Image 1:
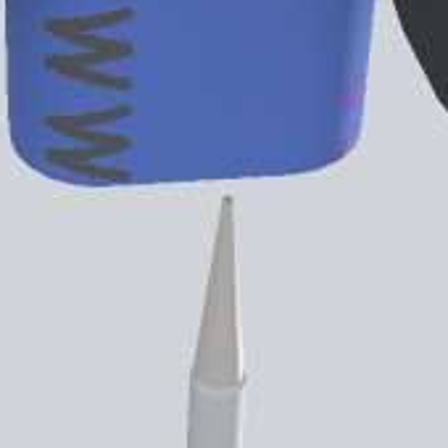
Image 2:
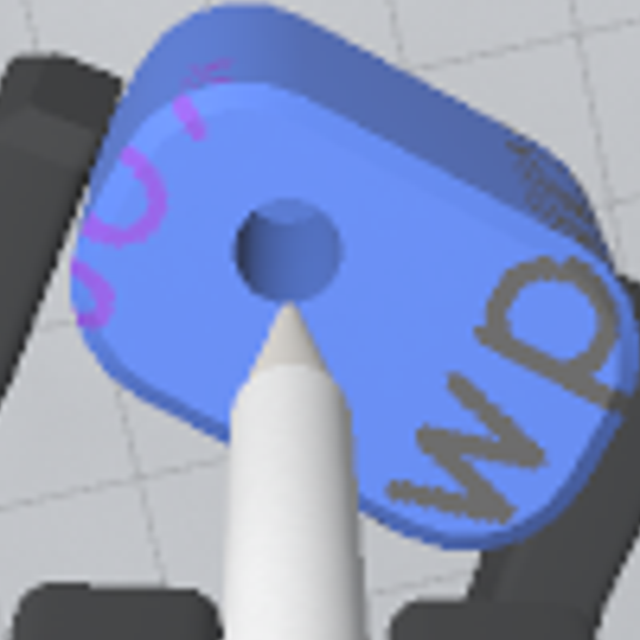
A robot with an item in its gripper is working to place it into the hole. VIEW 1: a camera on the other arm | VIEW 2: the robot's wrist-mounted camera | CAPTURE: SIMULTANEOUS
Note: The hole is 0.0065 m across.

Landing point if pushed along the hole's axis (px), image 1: [233, 110]
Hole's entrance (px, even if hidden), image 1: [237, 104]
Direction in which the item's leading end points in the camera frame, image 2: [-0.01, -0.30, 0.95]
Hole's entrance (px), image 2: [287, 251]
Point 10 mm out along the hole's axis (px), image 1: [232, 180]
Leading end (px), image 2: [289, 313]
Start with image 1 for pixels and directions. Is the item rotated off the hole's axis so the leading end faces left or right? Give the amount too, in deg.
0 degrees
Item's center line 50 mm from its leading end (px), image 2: [293, 553]
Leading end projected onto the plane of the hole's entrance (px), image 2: [288, 271]
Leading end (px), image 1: [228, 199]
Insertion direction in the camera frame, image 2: [-0.01, -0.30, 0.95]
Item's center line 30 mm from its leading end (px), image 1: [216, 402]
